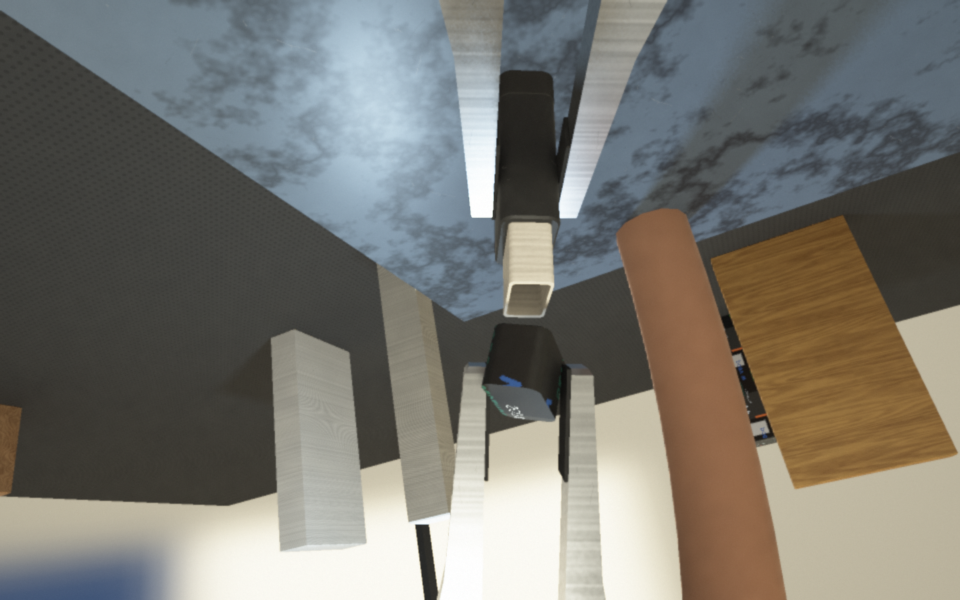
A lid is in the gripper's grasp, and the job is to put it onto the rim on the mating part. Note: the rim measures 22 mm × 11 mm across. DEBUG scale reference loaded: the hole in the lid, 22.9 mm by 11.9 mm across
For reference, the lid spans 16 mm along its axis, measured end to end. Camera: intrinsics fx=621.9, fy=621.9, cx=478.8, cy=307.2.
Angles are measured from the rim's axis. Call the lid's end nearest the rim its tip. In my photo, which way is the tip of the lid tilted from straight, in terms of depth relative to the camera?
Away from the camera
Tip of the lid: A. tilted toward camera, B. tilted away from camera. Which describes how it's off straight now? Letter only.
B
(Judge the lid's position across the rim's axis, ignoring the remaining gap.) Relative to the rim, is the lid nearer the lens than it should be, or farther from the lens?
Farther
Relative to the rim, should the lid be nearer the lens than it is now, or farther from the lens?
Nearer
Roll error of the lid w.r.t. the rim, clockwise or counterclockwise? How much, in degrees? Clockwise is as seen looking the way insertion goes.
Counterclockwise, 19°
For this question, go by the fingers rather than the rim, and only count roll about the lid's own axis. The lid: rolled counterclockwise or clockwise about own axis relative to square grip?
Counterclockwise
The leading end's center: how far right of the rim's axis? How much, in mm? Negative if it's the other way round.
0.6
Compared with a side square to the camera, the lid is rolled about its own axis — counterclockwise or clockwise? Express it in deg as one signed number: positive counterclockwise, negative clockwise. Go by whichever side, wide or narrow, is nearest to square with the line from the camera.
16
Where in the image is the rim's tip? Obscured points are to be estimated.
(527, 300)
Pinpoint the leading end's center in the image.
(531, 345)
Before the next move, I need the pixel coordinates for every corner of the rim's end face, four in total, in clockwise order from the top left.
(509, 281), (555, 282), (543, 317), (503, 316)
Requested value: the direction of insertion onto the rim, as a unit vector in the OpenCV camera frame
[0.01, -0.91, 0.41]
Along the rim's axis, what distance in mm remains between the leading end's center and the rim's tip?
9.0 mm
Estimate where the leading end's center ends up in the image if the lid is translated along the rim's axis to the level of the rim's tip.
(530, 314)
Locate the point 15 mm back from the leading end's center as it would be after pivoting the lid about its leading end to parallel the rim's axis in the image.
(532, 400)
